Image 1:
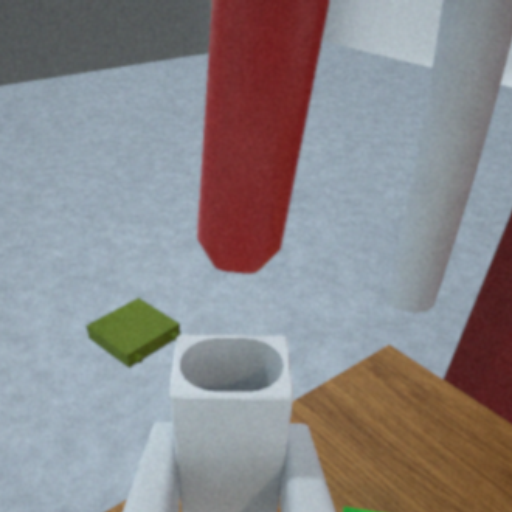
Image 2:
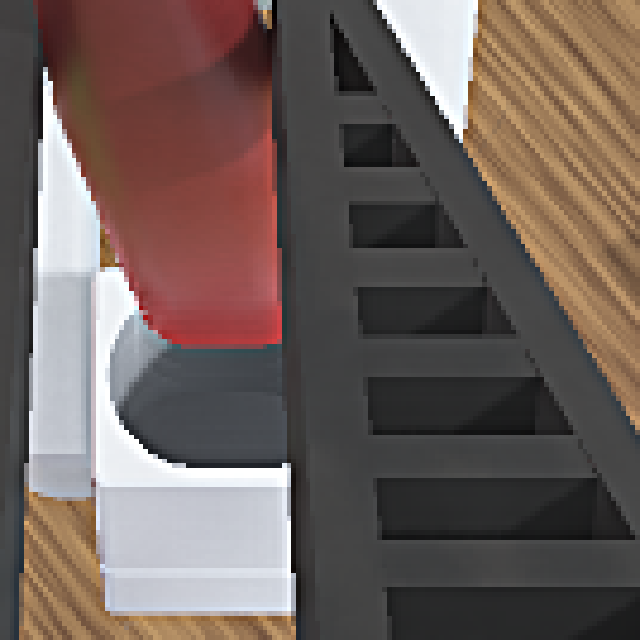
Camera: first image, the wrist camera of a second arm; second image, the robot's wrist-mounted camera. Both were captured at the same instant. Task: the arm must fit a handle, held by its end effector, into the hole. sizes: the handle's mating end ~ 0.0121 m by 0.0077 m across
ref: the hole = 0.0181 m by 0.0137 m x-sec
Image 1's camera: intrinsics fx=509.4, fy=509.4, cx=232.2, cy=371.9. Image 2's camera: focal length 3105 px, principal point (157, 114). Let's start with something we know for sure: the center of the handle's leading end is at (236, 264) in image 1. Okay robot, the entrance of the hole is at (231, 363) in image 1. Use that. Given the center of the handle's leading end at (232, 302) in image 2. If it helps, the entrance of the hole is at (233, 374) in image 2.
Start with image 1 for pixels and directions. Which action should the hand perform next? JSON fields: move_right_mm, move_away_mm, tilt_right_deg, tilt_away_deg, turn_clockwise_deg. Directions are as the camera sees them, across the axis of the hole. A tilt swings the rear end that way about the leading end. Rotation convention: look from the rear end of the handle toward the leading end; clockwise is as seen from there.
{"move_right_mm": -0.5, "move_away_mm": 0.2, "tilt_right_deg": -6, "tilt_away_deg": 0, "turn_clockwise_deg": 0}
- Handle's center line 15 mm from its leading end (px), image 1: (249, 161)
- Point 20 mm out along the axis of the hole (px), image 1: (233, 263)
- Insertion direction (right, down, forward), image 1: [-0.01, 0.72, 0.69]
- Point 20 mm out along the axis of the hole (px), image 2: (240, 305)
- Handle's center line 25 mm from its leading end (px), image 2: (201, 196)
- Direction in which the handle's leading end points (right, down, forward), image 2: [0.10, 0.30, 0.95]
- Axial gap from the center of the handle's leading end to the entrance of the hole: 20.1 mm
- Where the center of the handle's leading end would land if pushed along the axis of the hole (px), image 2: (226, 372)
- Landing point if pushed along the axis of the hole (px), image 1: (234, 364)
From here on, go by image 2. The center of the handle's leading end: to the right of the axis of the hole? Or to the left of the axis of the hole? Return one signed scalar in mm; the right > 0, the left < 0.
-0.5
